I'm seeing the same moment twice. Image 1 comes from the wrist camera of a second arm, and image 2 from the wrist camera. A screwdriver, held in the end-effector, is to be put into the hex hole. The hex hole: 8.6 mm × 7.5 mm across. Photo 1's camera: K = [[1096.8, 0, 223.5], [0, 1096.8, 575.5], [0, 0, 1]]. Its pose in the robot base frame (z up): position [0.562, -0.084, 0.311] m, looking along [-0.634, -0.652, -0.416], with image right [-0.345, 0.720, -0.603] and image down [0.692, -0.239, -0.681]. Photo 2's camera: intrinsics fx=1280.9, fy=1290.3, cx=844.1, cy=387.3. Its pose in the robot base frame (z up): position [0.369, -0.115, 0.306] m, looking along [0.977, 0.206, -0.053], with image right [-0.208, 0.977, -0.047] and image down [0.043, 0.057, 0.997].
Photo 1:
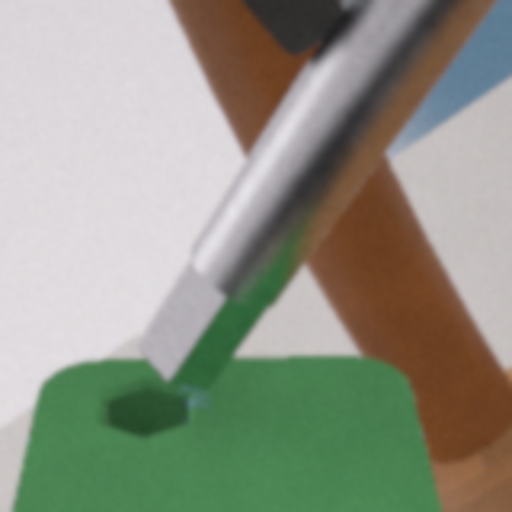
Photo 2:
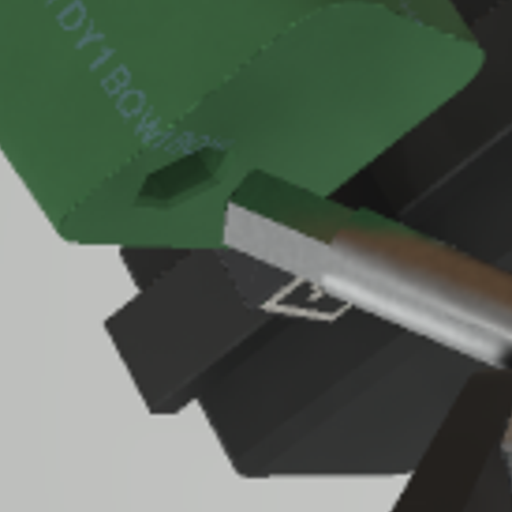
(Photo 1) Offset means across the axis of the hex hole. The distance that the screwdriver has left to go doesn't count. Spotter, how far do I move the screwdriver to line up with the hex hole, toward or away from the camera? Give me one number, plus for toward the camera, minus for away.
-0.8 mm

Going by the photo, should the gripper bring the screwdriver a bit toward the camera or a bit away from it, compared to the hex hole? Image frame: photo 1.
A bit away from the camera, 0.8 mm.

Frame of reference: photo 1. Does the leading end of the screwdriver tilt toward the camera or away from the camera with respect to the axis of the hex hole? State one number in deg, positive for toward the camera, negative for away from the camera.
-9

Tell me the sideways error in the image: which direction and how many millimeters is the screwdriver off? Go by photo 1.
Right, 2.8 mm

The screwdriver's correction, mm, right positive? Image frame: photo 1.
-2.8 mm

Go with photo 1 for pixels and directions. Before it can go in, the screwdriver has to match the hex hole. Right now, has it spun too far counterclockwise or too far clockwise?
clockwise

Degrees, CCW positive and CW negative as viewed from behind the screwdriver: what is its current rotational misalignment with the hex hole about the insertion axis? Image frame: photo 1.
-10°

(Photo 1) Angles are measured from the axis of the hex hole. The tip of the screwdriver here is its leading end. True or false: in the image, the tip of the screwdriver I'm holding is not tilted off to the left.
False

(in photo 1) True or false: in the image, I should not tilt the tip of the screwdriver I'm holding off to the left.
True
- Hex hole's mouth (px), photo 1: (146, 406)
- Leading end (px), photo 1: (175, 360)
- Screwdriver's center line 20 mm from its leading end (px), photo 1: (303, 172)
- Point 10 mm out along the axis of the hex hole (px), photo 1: (139, 305)
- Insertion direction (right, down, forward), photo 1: [0.01, 0.75, 0.66]
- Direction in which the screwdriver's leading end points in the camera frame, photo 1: [-0.51, 0.58, 0.63]
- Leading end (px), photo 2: (245, 207)
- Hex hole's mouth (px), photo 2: (186, 178)
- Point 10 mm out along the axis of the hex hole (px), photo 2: (250, 272)
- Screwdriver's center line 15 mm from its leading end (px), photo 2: (400, 274)
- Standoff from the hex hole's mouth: 5.0 mm
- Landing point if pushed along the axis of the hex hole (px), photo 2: (213, 160)
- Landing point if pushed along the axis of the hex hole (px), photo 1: (177, 409)
